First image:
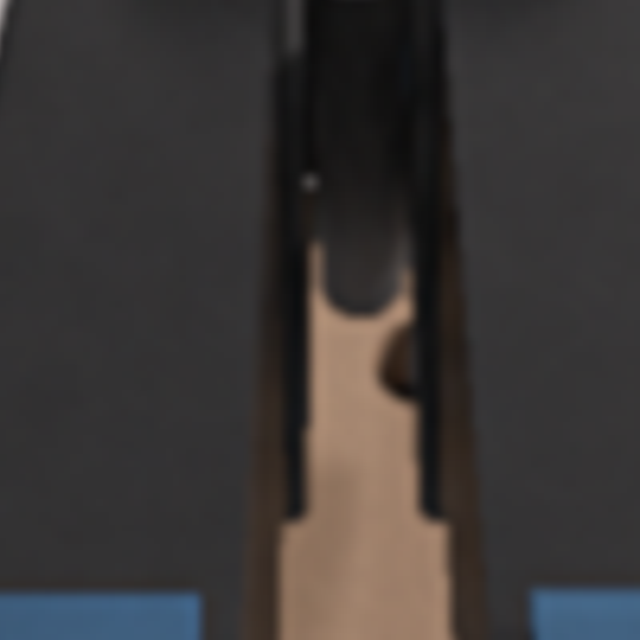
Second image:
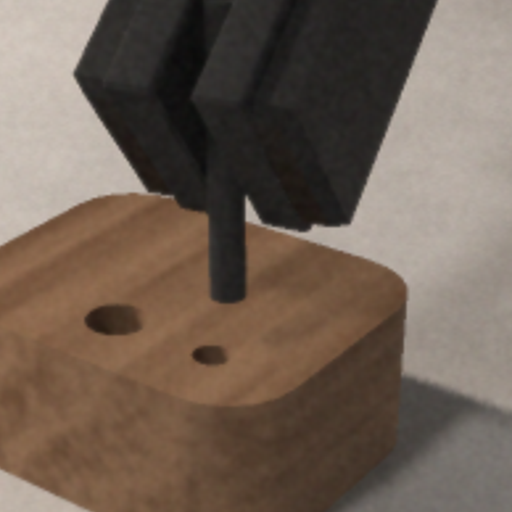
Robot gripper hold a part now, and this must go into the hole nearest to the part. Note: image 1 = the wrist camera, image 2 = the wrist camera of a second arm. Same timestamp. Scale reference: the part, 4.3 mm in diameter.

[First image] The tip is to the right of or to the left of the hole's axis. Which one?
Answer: left
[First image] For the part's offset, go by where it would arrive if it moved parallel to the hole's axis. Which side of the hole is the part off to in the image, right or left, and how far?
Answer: Left, 2.5 mm
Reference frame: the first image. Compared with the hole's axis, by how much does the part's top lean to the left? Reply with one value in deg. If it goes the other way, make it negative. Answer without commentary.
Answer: -2
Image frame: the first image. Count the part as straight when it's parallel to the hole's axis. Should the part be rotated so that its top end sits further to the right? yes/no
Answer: no
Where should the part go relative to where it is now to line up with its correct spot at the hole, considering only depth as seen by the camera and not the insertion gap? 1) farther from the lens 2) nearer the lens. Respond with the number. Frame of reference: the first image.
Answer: 2
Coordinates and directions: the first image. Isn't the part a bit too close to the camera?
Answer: No
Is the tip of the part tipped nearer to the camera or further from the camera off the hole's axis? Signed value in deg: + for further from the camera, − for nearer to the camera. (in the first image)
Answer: 1
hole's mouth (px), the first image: (418, 362)
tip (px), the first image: (360, 279)
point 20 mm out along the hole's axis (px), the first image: (406, 212)
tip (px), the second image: (228, 295)
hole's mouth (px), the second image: (211, 355)
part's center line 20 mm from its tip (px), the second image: (225, 135)
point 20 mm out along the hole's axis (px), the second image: (213, 205)
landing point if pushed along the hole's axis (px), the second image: (226, 364)
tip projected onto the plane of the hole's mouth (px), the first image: (368, 345)
